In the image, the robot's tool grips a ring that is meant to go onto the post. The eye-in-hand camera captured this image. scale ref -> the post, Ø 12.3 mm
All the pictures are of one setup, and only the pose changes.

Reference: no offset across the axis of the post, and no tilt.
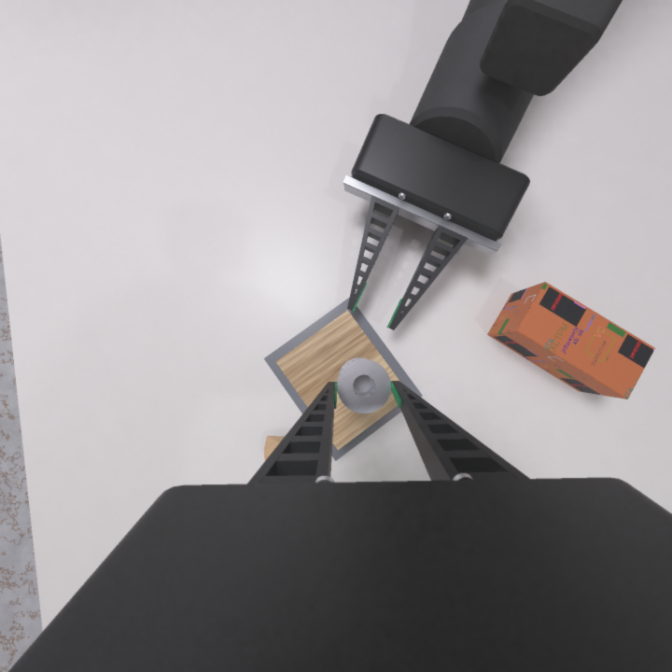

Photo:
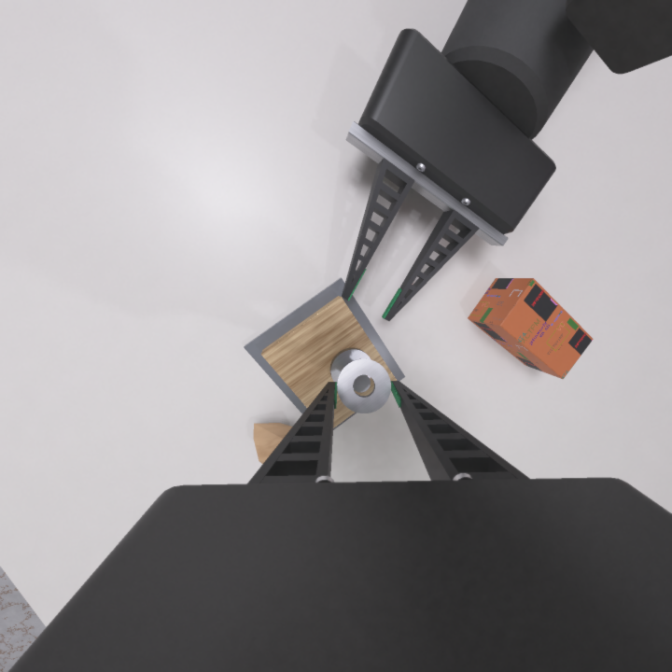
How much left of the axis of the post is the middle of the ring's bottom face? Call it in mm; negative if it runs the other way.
1.2
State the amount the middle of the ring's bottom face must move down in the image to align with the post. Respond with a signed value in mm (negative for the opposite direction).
2.8

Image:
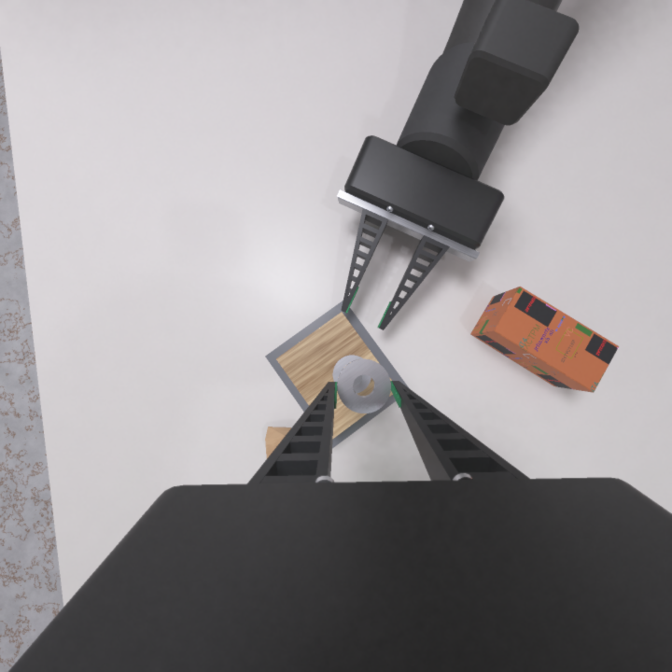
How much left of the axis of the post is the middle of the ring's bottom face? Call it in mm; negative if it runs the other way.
-4.8
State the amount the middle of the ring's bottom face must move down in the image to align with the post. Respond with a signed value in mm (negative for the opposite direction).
-1.7

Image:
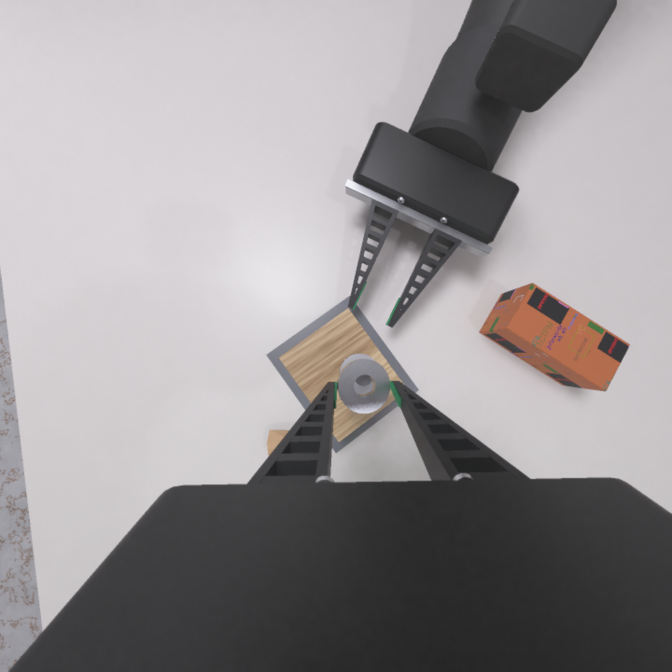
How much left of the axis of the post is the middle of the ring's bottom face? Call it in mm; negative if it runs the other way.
2.7
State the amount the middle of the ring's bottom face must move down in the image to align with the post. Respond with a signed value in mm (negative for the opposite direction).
-3.0

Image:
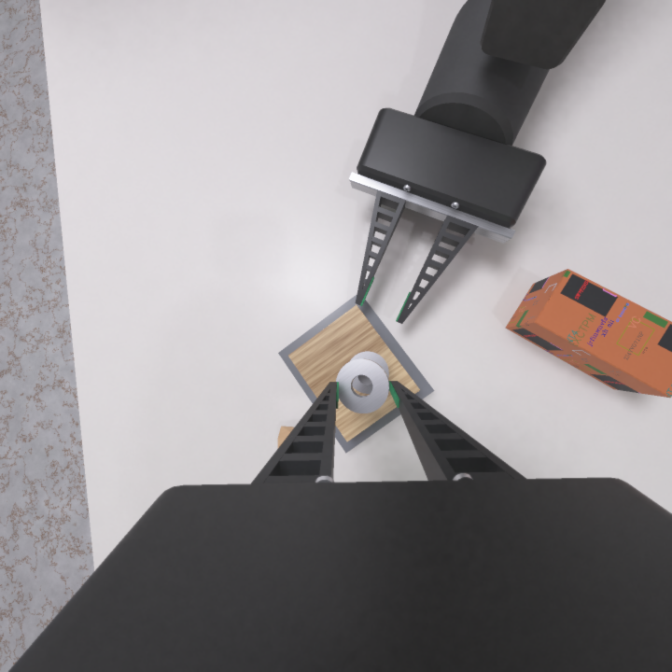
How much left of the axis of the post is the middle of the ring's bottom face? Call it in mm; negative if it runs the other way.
2.3
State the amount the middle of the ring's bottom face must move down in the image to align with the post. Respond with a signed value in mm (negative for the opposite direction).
-4.7

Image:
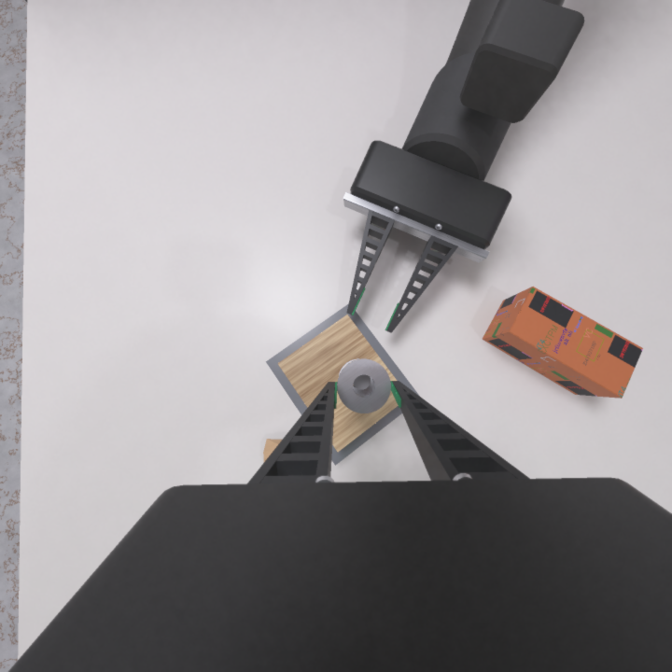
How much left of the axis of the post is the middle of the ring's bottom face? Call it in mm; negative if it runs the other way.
-0.1
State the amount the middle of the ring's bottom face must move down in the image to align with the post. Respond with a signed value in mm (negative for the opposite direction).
-2.5
